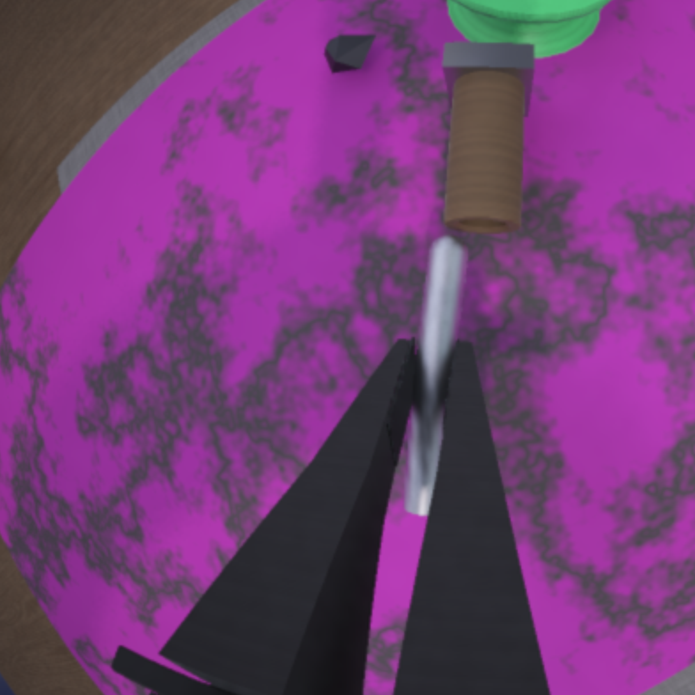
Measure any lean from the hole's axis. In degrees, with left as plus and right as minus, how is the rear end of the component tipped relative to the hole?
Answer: +4.5°
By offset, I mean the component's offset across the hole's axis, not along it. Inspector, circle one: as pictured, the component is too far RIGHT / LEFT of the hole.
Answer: Left
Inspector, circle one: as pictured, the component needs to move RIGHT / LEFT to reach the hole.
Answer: Right
